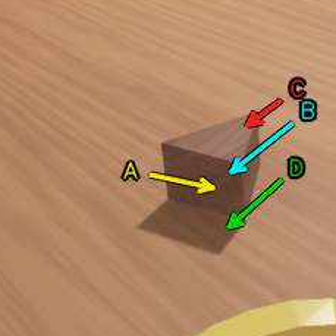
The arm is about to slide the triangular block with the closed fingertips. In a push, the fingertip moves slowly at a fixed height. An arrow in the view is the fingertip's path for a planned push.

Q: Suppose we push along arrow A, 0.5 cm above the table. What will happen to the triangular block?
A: It slides, and turns counterclockwise by about 40° (seen from above).
